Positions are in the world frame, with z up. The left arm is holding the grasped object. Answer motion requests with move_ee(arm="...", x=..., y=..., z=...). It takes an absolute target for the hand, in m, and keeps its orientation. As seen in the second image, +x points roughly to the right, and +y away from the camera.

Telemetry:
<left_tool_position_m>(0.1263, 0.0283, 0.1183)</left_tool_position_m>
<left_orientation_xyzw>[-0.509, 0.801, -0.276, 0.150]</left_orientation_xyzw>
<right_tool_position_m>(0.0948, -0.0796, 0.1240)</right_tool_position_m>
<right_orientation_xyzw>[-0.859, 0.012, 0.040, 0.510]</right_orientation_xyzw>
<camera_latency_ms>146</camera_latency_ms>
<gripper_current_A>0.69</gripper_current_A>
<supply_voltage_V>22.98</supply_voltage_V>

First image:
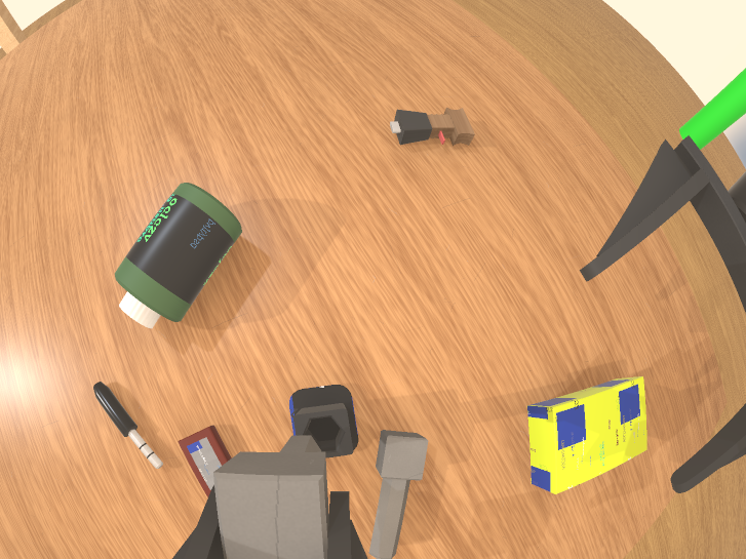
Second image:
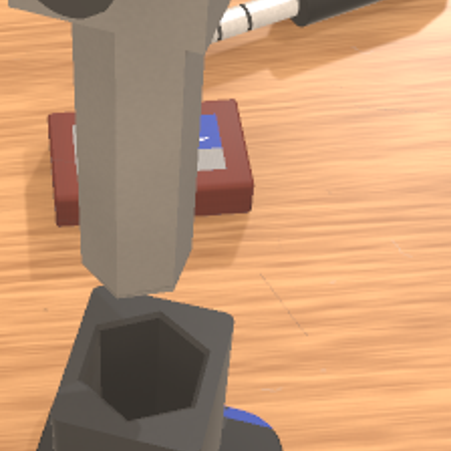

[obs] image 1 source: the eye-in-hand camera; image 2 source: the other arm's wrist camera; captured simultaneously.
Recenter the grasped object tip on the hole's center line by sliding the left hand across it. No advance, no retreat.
move_ee(arm="left", x=0.1270, y=0.0184, z=0.1183)
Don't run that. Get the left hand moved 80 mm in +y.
move_ee(arm="left", x=0.1263, y=0.1083, z=0.1183)
